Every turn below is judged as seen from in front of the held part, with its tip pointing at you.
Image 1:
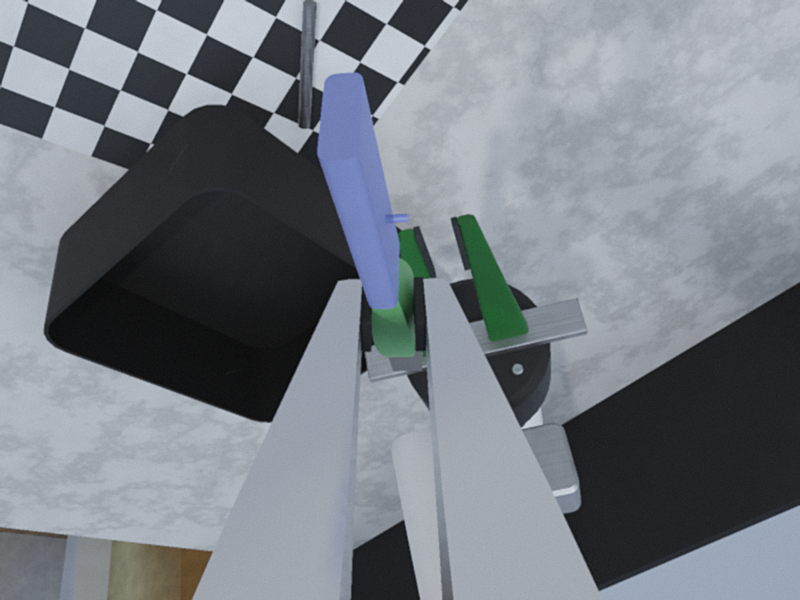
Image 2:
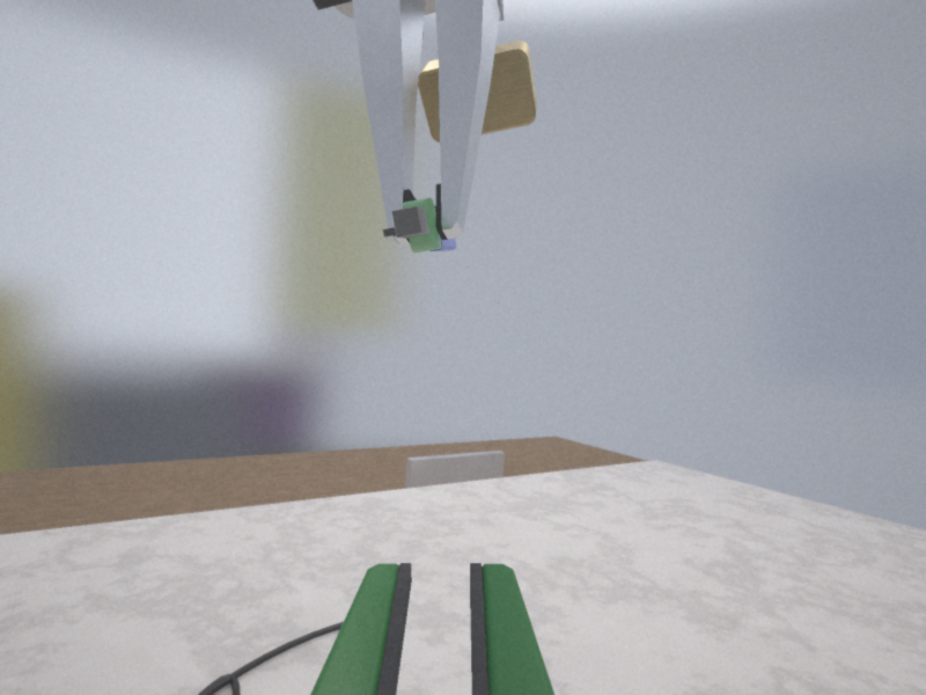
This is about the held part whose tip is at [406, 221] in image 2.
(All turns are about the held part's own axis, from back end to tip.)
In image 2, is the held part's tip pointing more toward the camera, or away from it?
Toward
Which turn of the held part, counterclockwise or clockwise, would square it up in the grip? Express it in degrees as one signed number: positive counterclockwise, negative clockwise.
-2
